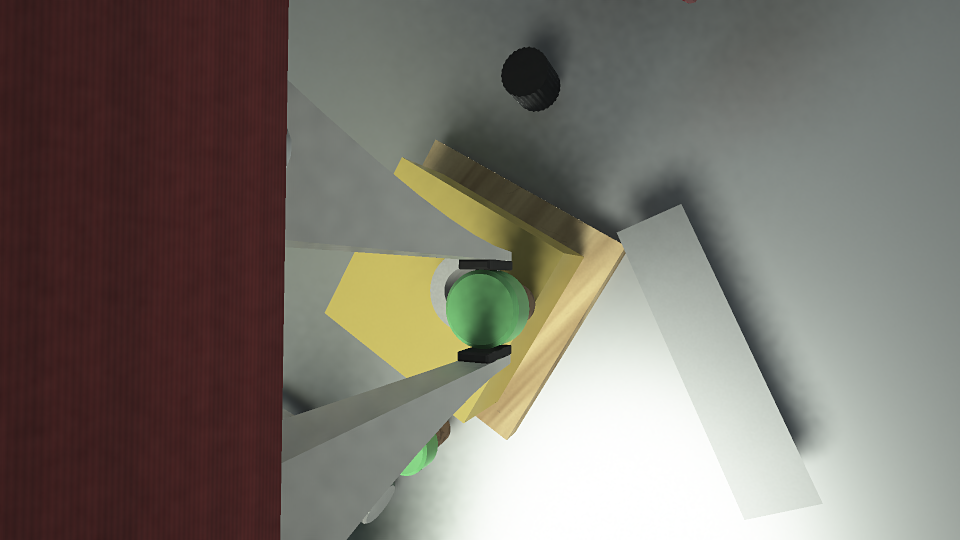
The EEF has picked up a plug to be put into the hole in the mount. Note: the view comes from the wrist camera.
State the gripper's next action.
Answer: Shift the plug 0.0049 m toward the top of the picture and 0.0148 m further from the camera. Then guide it straight in.
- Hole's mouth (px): (465, 291)
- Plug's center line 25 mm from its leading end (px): (480, 309)
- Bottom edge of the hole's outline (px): (468, 315)
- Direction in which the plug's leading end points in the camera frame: [0.39, 0.01, 0.92]
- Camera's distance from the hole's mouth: 14.4 cm
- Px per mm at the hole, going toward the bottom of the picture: 3.5
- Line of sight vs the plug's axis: 19.0 degrees
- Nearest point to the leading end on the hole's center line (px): (465, 291)
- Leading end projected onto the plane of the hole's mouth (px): (516, 303)
